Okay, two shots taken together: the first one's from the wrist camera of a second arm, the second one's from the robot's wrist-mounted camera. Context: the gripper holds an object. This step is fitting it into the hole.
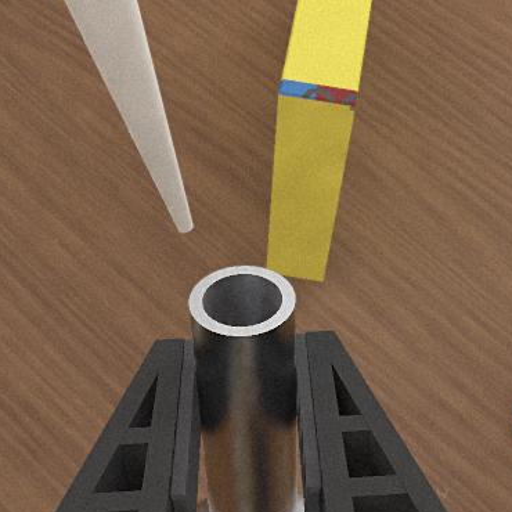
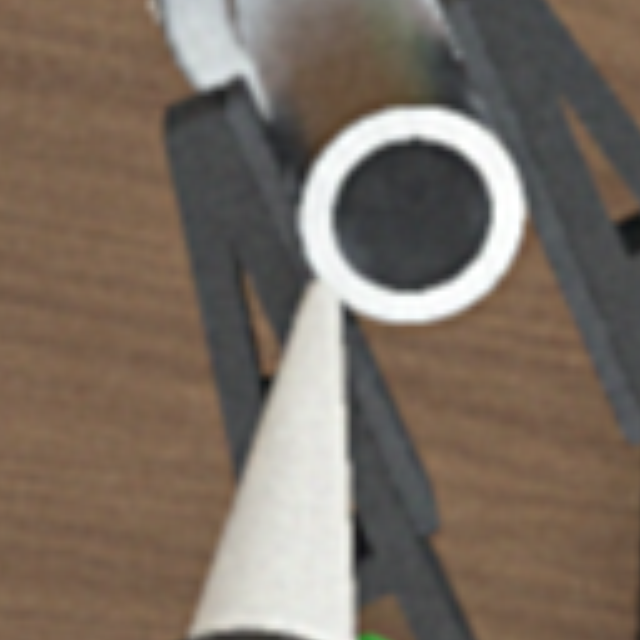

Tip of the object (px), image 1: (185, 227)
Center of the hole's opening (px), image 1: (242, 299)
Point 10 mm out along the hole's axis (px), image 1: (239, 243)
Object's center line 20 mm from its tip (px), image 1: (140, 104)
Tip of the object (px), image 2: (322, 294)
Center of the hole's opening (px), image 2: (412, 216)
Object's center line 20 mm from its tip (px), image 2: (301, 446)
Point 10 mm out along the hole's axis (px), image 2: (432, 267)
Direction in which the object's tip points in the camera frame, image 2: [0.04, -0.57, 0.82]
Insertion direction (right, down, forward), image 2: [-0.14, -0.47, 0.87]
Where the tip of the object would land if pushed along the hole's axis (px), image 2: (304, 234)
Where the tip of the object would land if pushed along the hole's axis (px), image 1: (191, 292)
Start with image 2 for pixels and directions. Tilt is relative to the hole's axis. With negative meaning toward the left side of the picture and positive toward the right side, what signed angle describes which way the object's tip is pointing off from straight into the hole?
+11°
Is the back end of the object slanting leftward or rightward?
It slants leftward.
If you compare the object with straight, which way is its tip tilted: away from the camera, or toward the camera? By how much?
Toward the camera, 3 degrees
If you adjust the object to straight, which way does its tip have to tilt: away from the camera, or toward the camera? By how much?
Away from the camera, 3 degrees
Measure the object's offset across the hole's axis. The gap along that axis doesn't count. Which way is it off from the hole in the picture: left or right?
Left
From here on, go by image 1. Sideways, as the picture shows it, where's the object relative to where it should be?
Too far left
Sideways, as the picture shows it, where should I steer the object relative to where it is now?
Further right
